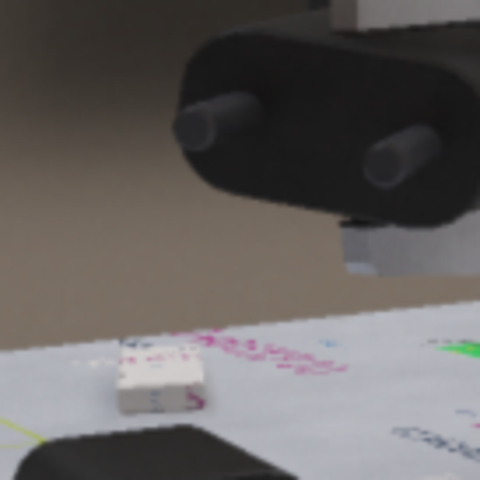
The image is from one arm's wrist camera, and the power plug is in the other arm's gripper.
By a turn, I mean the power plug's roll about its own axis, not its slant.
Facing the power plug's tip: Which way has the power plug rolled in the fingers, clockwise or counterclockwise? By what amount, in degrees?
clockwise, 12°
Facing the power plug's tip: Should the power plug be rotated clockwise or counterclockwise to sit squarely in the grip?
counterclockwise
